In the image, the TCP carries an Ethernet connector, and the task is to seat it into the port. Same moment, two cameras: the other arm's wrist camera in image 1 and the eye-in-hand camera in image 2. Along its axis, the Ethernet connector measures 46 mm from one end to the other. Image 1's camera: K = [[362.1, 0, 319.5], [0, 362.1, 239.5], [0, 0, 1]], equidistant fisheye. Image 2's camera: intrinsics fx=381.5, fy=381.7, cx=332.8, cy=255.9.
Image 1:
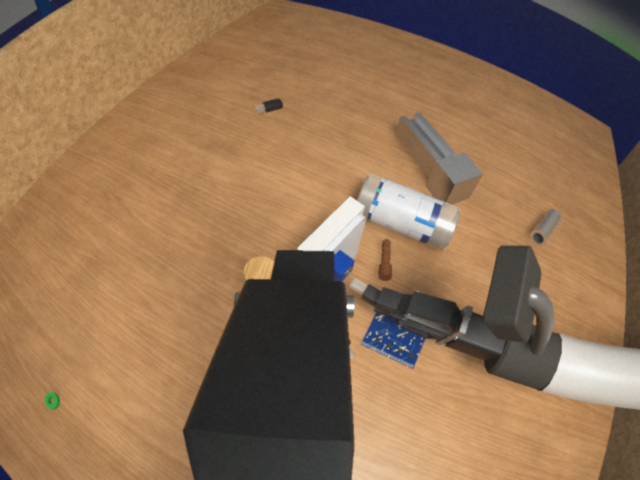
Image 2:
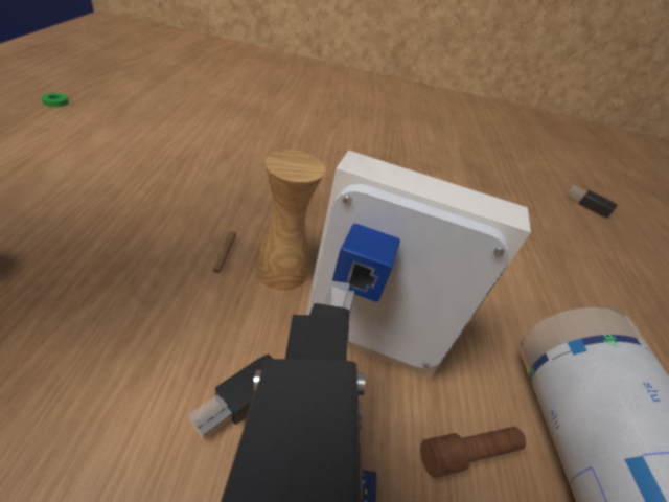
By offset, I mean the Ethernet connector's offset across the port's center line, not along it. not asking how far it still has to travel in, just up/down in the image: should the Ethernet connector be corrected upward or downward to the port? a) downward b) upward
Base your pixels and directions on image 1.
b

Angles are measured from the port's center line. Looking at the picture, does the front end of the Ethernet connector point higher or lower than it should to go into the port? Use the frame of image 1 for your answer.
lower

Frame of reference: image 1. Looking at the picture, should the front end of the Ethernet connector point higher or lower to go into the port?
higher
